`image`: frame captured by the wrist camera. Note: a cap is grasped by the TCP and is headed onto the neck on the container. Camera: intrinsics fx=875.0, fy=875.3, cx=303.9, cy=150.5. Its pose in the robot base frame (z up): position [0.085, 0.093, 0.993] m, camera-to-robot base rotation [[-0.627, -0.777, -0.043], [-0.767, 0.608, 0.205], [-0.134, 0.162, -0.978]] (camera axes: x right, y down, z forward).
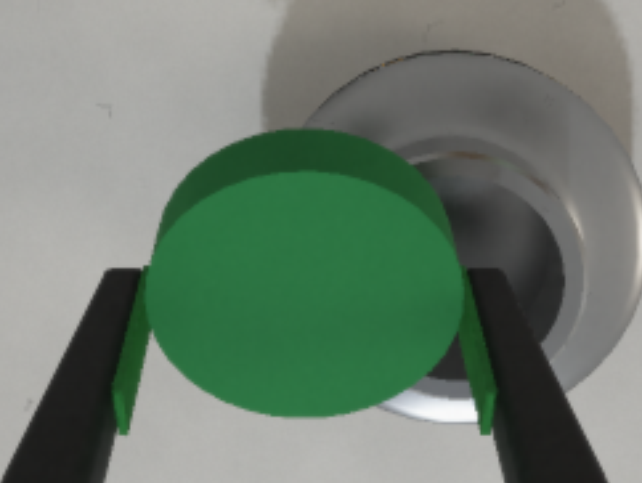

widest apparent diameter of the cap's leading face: 294 px
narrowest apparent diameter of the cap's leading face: 236 px
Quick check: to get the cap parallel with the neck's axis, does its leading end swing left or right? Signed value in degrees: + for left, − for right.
-10
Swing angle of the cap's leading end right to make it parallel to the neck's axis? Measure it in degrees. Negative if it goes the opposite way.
+10
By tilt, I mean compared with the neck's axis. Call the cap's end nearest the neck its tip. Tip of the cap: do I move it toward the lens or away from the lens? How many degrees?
Away from the lens, 20°
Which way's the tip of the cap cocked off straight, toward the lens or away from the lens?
Toward
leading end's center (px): (304, 255)
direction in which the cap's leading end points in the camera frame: [0.00, -0.51, 0.86]
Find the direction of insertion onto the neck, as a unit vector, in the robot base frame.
[0.00, 0.00, -1.00]
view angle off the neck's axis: 18 degrees
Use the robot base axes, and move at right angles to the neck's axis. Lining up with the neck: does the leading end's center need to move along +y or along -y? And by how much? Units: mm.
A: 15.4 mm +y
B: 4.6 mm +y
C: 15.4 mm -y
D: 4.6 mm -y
C
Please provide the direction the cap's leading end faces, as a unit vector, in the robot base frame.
[0.36, -0.13, -0.92]
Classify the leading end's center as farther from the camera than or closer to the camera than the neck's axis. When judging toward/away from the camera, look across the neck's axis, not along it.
closer
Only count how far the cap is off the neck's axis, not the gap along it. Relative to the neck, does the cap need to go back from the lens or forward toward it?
Back from the lens, 2.5 mm.
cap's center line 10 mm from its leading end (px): (304, 295)
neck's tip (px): (454, 280)
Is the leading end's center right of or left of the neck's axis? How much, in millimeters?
left, 25.4 mm
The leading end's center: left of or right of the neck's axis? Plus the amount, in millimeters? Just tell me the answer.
left, 25.4 mm
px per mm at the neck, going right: 5.9
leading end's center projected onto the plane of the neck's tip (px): (311, 240)
